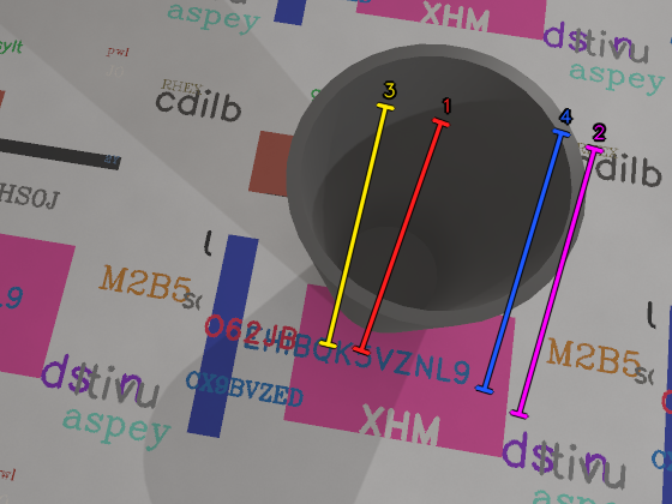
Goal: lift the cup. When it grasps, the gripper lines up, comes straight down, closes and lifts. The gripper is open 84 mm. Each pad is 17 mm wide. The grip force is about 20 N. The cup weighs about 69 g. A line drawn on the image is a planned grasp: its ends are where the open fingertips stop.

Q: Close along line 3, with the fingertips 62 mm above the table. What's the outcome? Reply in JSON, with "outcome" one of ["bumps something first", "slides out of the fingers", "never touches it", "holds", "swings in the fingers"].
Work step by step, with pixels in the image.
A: Open fingertips: (327, 344) and (385, 106)
Way in: clear.
The fingers overlap it by 46 mm from their tips.
Width at the pads: 66 mm
Once gripped, the pads press on it about 10° from head-on.
Weight: about 69 g
Center of mass: (402, 242), 17 mm horizontally from the middle of where it's gripped
The pads can hold that.
Answer: {"outcome": "holds"}
